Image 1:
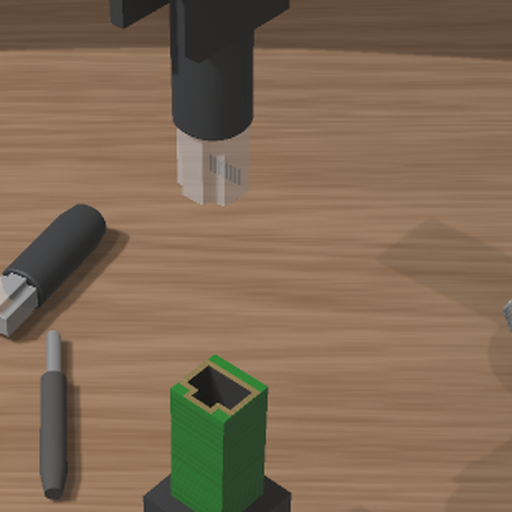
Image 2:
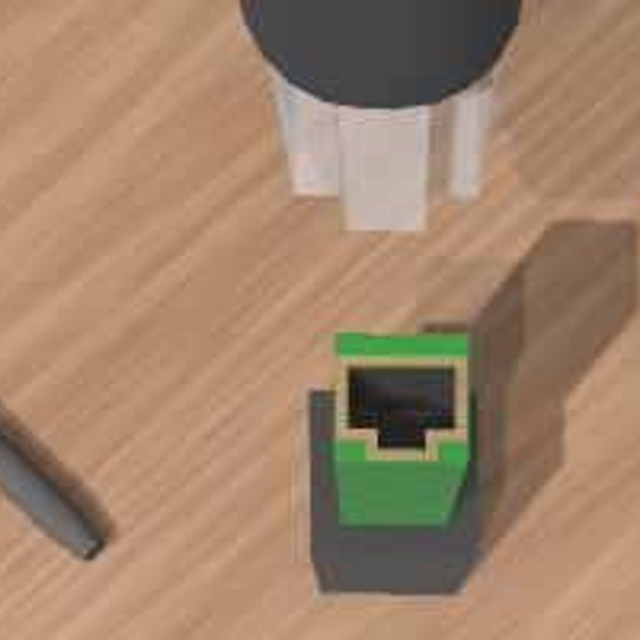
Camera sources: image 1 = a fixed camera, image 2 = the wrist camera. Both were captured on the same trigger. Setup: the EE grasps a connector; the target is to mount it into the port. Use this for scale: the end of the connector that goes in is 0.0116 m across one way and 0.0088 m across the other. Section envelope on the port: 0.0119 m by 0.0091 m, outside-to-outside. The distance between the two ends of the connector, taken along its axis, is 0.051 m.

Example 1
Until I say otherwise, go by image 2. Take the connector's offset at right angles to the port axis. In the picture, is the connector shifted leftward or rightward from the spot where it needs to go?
It's shifted leftward.
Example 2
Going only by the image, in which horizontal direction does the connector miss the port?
Leftward
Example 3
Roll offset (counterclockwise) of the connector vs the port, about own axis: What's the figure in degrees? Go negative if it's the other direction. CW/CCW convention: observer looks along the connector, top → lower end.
-1
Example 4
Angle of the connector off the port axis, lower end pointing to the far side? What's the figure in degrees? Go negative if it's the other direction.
-1
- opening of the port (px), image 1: (219, 387)
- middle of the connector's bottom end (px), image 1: (213, 187)
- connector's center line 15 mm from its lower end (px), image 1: (212, 119)
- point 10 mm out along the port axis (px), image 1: (219, 352)
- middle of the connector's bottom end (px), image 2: (386, 146)
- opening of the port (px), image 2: (401, 398)
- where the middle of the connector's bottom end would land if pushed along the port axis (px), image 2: (378, 397)
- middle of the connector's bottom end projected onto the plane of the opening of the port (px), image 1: (210, 381)
